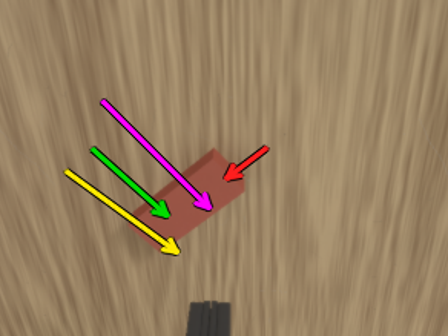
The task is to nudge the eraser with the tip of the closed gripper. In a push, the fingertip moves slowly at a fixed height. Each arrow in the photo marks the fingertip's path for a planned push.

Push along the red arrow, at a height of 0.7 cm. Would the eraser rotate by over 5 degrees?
No

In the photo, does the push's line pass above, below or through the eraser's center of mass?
Through it

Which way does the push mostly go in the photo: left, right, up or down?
left
